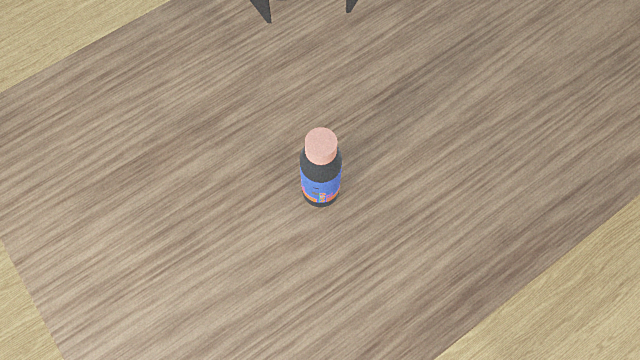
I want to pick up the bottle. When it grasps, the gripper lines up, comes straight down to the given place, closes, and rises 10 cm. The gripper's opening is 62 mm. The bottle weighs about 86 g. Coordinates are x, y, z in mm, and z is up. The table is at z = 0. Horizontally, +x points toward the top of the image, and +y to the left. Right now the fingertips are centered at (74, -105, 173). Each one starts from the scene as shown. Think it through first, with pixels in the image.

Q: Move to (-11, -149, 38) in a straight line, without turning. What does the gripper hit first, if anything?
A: Path of the gripper's tip: (308, 16) to (355, 174)
Height above the table: 173 mm to 38 mm
After 121 mm, a finger hits the bottle at (312, 141).
Answer: The bottle

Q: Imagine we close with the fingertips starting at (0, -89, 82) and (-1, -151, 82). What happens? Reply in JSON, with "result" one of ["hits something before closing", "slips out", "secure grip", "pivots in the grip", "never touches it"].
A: Open fingertips: (293, 145) and (360, 146)
Their height above the table: 82 mm
Way in: clear.
The fingers overlap it by 33 mm from their tips.
They meet a corner or a slope.
That's too steep for friction to hold.
Answer: {"result": "slips out"}

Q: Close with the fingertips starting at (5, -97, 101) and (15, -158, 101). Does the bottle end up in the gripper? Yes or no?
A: Open fingertips: (301, 130) and (368, 120)
Their height above the table: 101 mm
Way in: clear.
Between the pads: nothing. They close 5 mm to the side of it.
Answer: No

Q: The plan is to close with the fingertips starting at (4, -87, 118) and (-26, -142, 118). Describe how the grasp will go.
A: Open fingertips: (289, 123) and (353, 154)
Their height above the table: 118 mm
Way in: clear.
Between the pads: nothing. They close 2 mm short of it.
Answer: The fingers miss it, and close on air.
